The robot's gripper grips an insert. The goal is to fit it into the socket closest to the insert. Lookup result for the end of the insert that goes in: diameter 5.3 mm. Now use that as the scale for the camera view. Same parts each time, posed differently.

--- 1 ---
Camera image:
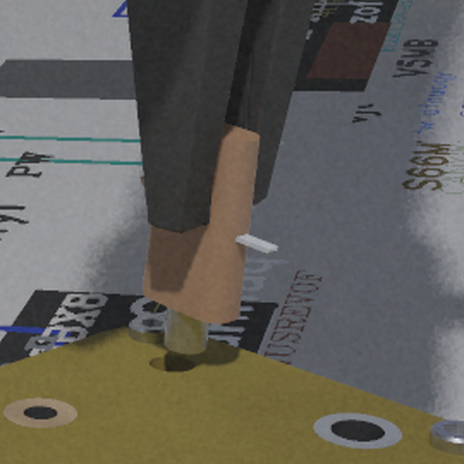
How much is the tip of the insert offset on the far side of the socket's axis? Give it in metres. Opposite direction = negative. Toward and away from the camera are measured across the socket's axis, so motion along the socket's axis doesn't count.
-0.0003
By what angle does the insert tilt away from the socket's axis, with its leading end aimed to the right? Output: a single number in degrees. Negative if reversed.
-4.0
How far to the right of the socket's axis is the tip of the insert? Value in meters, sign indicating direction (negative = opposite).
0.0014
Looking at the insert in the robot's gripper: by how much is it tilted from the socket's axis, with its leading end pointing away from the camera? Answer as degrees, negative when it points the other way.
1.9
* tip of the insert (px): [184, 346]
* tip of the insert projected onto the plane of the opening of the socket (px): [184, 364]

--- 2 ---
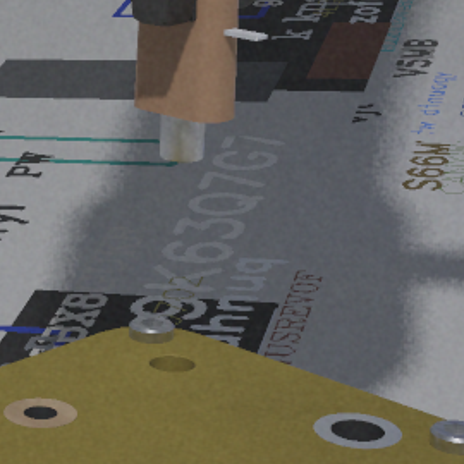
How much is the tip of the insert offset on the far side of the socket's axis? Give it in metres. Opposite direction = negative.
0.0000
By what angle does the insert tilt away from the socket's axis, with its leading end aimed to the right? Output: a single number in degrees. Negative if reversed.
0.0
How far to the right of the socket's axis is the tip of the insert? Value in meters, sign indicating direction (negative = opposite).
0.0000
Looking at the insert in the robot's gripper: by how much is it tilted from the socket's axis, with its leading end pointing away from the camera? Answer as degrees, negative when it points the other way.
0.0
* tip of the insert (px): [181, 156]
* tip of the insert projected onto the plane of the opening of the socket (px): [172, 363]
